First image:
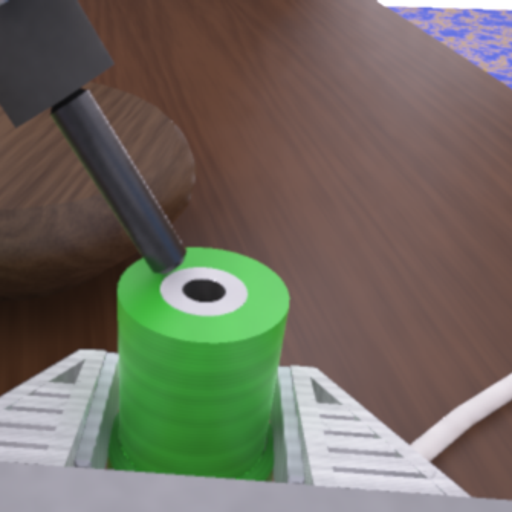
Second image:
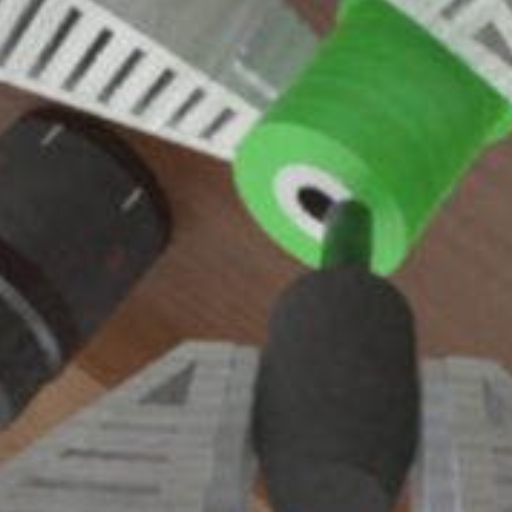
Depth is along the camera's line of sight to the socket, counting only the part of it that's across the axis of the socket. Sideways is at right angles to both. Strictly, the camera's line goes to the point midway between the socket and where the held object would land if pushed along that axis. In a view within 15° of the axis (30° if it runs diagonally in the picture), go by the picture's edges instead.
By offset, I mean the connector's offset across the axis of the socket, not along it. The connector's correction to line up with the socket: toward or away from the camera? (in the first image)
Toward

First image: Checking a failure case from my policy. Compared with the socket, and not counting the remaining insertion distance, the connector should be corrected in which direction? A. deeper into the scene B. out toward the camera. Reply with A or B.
B

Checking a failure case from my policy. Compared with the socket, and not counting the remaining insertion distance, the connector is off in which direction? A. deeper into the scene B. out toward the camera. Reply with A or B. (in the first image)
A

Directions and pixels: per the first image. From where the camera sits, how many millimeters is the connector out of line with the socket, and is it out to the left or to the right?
3 mm, to the left

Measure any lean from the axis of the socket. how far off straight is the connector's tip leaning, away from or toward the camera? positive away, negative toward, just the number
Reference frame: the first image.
-10°

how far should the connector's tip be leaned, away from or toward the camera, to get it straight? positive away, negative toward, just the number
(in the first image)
+10°

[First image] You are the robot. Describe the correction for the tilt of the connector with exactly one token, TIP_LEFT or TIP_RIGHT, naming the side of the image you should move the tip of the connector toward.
TIP_LEFT

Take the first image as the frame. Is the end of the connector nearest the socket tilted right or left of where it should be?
right

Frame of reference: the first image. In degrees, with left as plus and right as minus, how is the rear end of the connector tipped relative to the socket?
+34°
